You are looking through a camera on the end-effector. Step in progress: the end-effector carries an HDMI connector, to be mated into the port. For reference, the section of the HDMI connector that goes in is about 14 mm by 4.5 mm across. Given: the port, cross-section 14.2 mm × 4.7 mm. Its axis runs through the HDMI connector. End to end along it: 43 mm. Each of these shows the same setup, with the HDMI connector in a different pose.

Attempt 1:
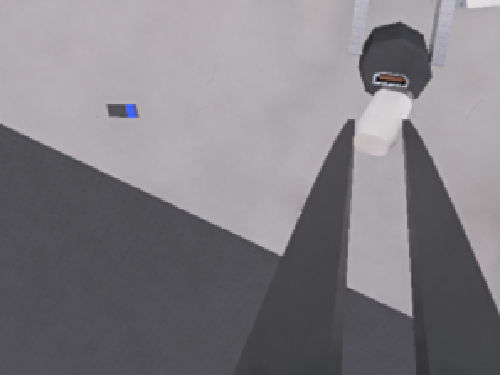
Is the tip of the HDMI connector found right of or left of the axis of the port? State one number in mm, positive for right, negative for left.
+3

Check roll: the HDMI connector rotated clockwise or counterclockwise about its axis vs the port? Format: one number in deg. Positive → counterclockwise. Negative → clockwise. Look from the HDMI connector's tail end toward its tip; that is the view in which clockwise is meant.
0

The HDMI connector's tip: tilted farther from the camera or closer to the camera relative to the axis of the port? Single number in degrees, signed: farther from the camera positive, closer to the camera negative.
+2

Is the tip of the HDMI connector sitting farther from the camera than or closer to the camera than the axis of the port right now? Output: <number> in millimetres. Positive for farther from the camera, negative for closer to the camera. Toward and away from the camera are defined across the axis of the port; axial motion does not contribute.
+2

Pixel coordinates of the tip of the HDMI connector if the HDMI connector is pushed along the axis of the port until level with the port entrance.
(397, 83)

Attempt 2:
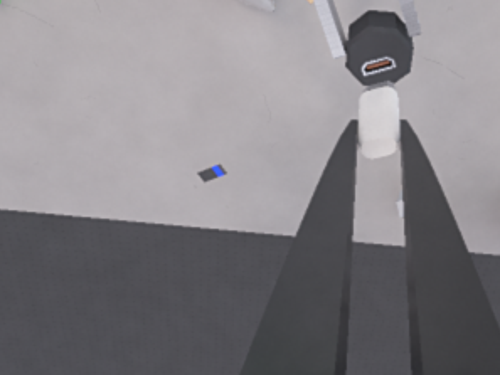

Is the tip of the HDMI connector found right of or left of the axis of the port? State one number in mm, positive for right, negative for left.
0

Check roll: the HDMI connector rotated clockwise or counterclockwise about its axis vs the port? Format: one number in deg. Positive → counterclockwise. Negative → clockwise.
0

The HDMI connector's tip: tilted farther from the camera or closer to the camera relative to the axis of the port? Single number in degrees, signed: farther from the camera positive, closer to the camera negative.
0

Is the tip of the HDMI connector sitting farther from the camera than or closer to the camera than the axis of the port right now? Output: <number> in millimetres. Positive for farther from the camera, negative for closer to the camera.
0

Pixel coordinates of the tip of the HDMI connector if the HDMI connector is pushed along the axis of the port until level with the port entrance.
(378, 65)

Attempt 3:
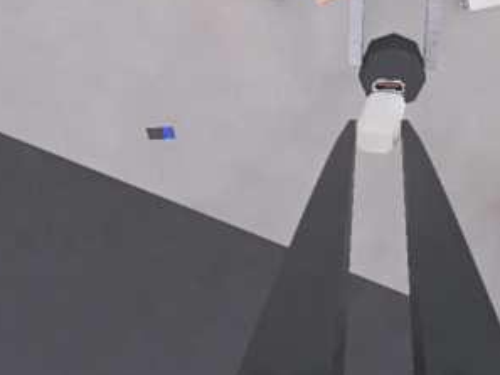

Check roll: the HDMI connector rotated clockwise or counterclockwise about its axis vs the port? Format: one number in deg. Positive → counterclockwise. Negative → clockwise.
+2

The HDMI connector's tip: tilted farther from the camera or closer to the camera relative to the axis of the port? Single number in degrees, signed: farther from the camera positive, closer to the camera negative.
+5

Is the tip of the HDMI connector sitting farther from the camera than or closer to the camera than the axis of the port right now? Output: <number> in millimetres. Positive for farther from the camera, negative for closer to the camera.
-10

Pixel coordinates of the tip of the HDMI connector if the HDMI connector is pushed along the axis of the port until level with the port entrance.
(389, 68)

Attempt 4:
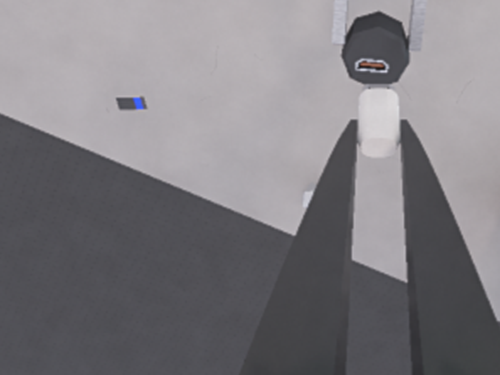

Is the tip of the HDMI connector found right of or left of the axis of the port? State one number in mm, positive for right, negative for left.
+4

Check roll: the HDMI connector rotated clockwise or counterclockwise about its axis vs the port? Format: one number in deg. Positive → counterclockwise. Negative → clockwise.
+5

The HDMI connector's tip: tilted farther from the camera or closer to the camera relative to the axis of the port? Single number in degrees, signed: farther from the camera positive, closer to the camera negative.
0

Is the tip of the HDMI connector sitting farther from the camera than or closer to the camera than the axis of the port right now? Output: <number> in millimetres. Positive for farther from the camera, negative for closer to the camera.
-3

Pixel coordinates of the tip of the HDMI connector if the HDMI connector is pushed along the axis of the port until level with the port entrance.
(379, 60)

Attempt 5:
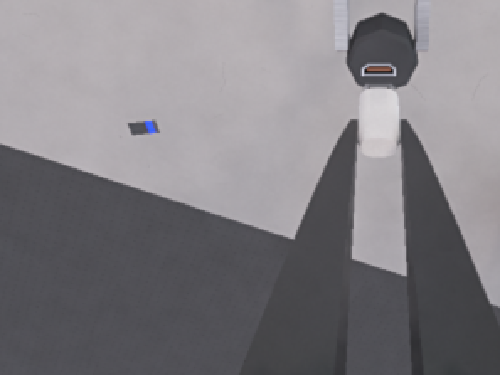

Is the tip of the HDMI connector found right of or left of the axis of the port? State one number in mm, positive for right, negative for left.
0

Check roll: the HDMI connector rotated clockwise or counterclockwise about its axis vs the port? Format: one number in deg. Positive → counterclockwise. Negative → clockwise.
0

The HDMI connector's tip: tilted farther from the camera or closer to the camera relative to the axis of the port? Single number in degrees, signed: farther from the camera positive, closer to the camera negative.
0

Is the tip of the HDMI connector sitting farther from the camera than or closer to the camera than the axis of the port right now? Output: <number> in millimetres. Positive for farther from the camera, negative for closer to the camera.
0

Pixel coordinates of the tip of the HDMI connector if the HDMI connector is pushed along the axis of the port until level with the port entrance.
(378, 70)

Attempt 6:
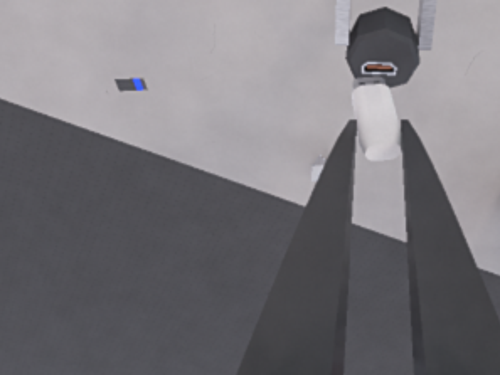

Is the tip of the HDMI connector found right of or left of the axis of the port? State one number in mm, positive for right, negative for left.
-5

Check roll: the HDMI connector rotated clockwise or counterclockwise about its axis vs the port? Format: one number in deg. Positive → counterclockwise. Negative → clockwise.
+4

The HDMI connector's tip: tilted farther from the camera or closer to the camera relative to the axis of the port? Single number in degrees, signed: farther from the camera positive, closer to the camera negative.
-1

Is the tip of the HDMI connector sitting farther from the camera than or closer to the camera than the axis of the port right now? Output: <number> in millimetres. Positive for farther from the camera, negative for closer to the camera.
-1

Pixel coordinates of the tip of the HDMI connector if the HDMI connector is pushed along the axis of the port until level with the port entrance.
(368, 65)

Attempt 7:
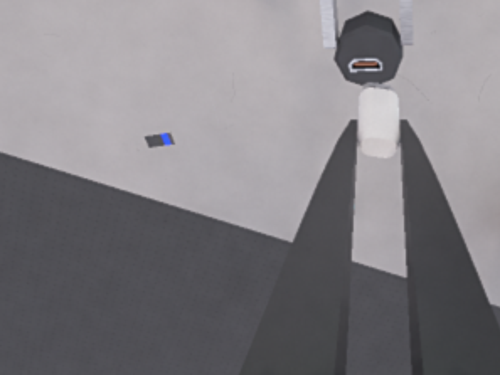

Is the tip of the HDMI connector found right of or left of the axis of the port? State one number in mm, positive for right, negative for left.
+7

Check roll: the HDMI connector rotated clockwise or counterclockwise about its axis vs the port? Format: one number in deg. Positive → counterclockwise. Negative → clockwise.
-12

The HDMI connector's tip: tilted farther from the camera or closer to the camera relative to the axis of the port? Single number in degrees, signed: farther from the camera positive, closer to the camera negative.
-2

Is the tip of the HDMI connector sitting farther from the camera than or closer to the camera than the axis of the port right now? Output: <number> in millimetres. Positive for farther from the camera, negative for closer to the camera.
-2

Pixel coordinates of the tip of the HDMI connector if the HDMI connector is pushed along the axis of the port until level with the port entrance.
(380, 63)

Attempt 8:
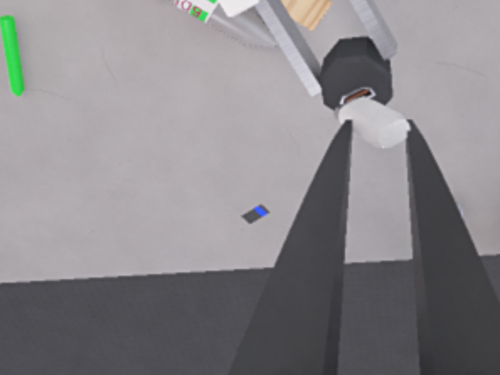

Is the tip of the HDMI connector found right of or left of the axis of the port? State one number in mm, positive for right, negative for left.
-4

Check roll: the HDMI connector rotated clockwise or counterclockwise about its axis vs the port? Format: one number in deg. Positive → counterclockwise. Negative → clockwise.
-14

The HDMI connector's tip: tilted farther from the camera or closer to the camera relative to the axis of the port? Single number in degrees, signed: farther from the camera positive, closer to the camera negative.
+20

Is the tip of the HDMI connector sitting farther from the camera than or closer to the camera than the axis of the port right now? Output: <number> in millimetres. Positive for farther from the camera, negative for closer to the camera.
+2

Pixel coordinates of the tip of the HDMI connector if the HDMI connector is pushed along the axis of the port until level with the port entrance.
(348, 101)
